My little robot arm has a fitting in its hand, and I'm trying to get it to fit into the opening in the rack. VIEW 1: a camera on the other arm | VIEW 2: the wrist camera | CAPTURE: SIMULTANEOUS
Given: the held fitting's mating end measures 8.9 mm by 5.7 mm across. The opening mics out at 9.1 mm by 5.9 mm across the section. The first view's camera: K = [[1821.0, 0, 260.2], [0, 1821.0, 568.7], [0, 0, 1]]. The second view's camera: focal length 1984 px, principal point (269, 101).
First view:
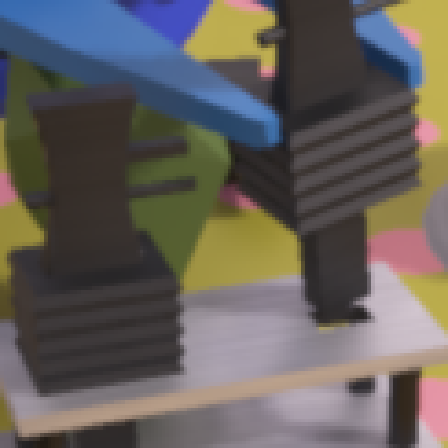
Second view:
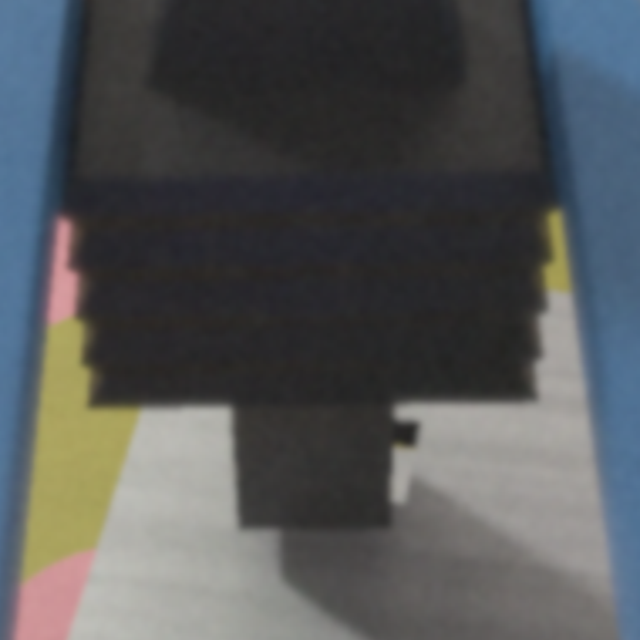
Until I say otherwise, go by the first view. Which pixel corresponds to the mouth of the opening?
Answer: (341, 316)

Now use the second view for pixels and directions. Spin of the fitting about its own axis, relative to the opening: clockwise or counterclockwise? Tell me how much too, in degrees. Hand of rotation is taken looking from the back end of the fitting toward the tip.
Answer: 13° counterclockwise

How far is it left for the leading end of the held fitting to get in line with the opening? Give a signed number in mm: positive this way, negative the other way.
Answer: -2.0

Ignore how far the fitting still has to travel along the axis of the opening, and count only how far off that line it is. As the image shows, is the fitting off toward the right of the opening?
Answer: No

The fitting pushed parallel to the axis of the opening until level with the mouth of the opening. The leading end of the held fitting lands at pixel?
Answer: (316, 502)

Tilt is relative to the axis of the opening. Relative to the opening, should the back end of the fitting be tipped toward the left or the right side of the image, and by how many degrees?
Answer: Toward the left side, 7 degrees

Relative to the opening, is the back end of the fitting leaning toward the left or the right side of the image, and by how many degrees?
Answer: Toward the right side, 7 degrees

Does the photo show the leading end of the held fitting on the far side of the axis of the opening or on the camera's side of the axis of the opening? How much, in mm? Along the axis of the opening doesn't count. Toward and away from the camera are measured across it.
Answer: 3.1 mm to the camera's side

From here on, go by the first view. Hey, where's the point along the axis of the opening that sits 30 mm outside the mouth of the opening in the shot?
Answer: (345, 132)

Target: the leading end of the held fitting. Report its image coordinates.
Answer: (337, 298)

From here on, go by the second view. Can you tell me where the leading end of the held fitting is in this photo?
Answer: (313, 491)

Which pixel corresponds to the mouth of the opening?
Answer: (339, 453)

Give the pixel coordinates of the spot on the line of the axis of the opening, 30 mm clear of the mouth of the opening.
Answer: (264, 109)

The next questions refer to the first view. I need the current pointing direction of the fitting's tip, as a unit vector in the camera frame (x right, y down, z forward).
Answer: [0.10, 0.75, 0.66]

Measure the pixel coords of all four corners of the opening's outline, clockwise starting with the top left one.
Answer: (307, 312), (362, 303), (376, 320), (320, 329)

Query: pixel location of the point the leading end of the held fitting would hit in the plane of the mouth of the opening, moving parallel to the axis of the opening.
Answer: (337, 305)

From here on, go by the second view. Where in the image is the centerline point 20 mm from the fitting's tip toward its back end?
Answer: (309, 265)

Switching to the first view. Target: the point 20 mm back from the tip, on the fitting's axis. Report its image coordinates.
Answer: (328, 185)

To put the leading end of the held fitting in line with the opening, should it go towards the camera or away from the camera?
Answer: towards
